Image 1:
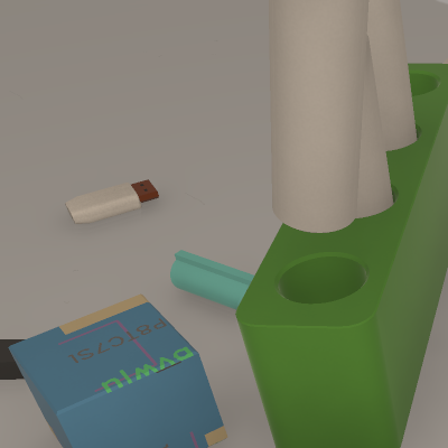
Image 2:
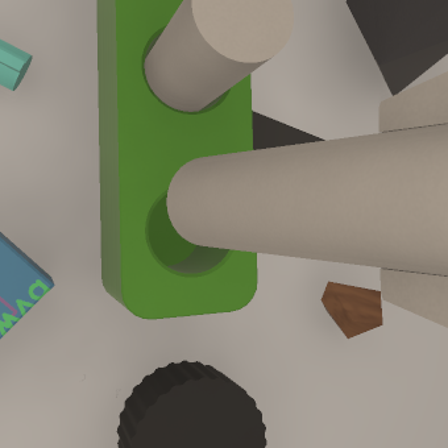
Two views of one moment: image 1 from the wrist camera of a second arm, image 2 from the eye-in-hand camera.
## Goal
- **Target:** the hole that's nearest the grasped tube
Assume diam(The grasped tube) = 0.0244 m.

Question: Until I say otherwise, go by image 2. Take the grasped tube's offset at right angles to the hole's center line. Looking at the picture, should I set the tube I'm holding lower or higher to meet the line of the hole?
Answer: lower
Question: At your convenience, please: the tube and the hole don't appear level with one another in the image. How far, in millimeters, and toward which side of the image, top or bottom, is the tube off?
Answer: Toward the top, 7.6 mm
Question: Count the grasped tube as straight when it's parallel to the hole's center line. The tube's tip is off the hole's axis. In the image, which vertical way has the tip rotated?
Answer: Up
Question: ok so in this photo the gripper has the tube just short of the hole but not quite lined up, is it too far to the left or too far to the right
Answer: too far to the left
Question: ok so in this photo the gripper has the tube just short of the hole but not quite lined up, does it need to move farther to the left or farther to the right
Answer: farther to the right
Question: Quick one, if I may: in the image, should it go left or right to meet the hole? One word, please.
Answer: right
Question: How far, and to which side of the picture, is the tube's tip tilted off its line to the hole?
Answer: 12.8° to the left
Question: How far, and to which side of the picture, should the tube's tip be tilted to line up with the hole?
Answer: 12.8° to the right
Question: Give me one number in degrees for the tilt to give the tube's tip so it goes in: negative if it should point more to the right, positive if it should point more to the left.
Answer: -12.8°
